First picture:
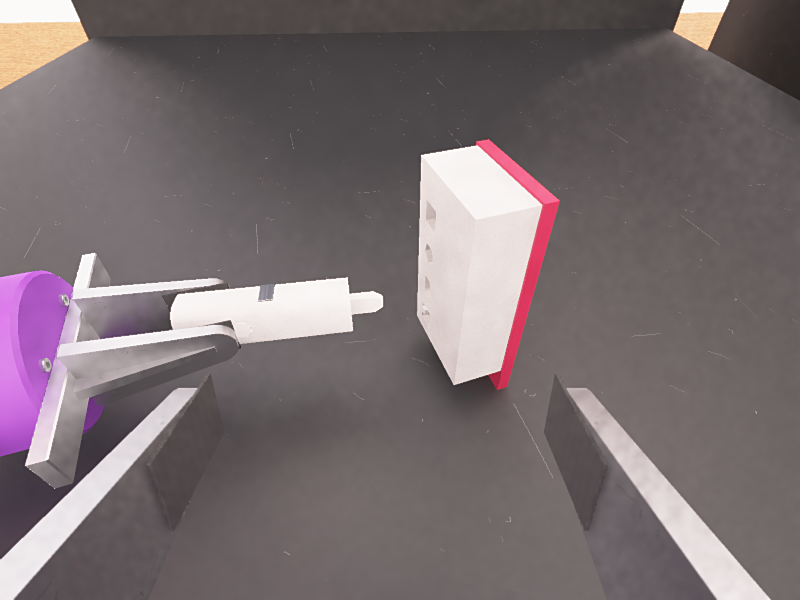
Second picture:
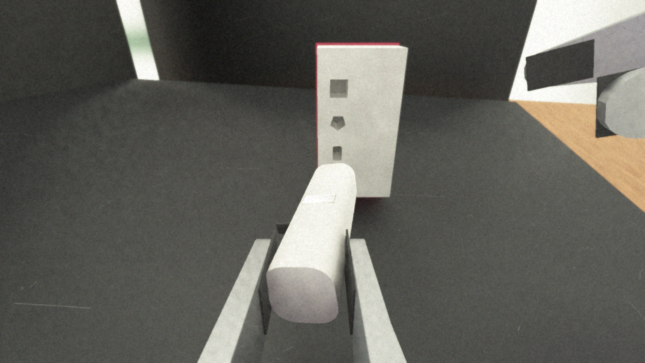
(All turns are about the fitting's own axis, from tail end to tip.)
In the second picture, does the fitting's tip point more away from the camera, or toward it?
Away
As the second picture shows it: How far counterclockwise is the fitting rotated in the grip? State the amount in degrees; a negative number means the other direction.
9
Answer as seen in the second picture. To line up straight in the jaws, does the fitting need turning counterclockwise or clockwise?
Clockwise
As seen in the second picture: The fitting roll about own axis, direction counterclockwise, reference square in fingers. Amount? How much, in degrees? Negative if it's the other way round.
9
